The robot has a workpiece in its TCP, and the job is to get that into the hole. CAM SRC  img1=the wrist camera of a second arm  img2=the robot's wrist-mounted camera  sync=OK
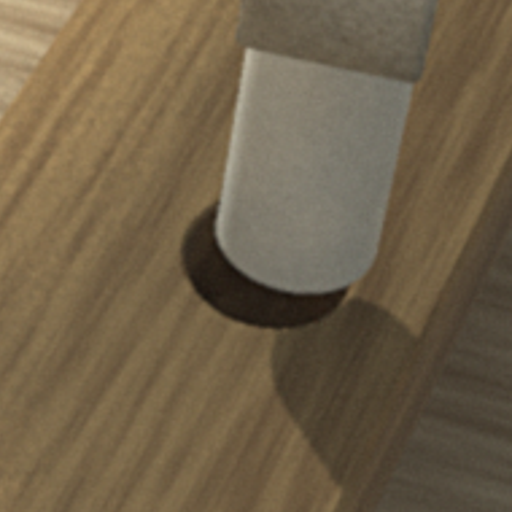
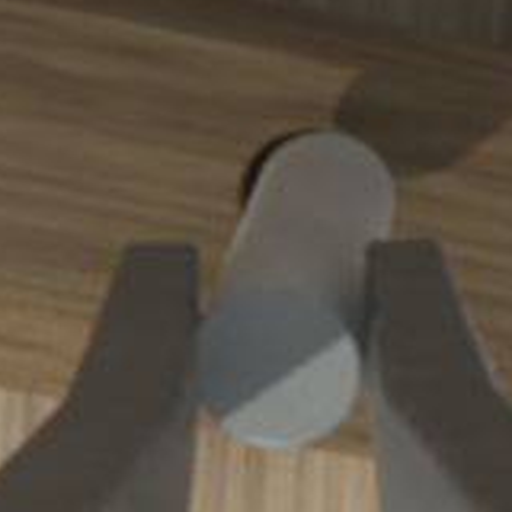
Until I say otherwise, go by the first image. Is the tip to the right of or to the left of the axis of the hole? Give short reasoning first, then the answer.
Tip at [296, 235], hole at [269, 259]
Gap along the axis ≈ 5.2 mm
Pushed straight in, it lands at [289, 277]
Its miss has a component of 22.7 px right
Scale that way ≈ 12.34 px/mm
Offset = 22.7 / 12.34 = 1.8 mm
So: right

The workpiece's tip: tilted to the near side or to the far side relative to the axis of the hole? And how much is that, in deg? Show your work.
If it were straight, the workpiece would be seen about 41° from end-on
It's seen about 47° from end-on
Its tail end leans 47 - 41 = 6° to the far side, so its tip points to the near side
So: 6 deg to the near side

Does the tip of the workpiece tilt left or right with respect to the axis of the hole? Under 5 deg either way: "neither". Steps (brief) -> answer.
Tip at [296, 235]
10 mm back along its center line: [315, 142]
If it were straight, that would be at [312, 151]
The difference has a component of 1.3 px right
At about 12.92 px/mm, that's 1.3 / 12.92 = 0.1 mm
Its tail end leans asin(0.1 / 10) = 1° that way, so its tip points left
So: neither

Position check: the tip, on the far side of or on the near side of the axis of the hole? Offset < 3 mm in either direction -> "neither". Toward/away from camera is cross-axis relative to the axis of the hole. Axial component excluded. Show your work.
The first image: tip at [296, 235], hole at [269, 259]
The second image: tip at [326, 197], hole at [312, 197]
Let g be the gap along the axis, d the offset away from the first image's camera, and s the offset to the right in the first image
s ≈ 1.8 mm
In the first image it looks 2.3 mm out along the axis: 0.65 g + 0.76 d = 2.3
In the second image it looks 1.3 mm across the axis (right is positive): -1.0 d - 0.07 s = 1.3
Solving: g = 5.2 mm, d = -1.4 mm
So: neither
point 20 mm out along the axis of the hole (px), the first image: [298, 90]
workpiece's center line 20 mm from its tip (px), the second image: [301, 278]
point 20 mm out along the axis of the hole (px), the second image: [310, 277]
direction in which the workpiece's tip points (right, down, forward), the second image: [0.12, -0.20, 0.97]
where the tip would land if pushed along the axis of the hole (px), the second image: [326, 179]
